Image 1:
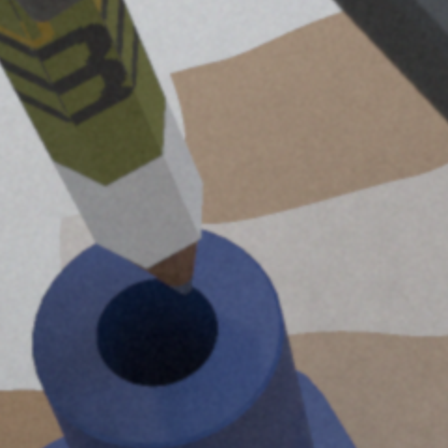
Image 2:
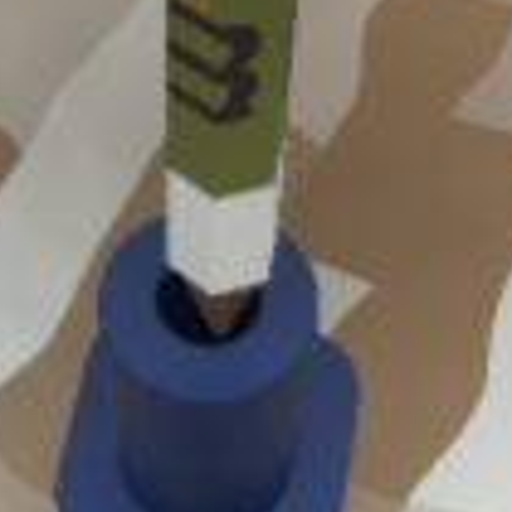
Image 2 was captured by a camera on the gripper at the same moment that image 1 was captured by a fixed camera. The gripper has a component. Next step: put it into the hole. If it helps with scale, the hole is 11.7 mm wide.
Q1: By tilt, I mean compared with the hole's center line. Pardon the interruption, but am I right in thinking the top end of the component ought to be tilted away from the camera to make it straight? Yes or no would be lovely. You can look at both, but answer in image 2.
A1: No

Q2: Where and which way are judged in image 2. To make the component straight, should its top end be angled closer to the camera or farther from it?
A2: It should be angled closer to the camera.

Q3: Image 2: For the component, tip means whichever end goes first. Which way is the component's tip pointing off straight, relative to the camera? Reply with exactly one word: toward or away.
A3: toward

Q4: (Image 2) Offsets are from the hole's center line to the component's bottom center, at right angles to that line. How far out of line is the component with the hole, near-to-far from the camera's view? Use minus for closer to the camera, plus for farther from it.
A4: -5 mm

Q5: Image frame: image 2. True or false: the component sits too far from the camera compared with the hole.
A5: False

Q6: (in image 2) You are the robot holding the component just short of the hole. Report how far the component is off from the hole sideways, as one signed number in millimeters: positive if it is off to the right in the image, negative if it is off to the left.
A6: +1 mm

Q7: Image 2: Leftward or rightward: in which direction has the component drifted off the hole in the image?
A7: Rightward
